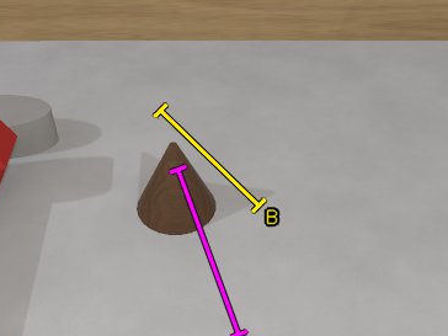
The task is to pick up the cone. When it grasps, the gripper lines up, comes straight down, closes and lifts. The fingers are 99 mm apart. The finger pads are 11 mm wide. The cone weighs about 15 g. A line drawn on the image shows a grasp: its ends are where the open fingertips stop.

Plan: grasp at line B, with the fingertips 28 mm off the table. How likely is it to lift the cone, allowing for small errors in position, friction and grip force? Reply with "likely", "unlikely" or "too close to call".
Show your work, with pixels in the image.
Open fingertips: [160, 110] and [258, 205]
Way in: clear.
Between the pads: nothing. They close 6 mm to the side of it.
Answer: unlikely
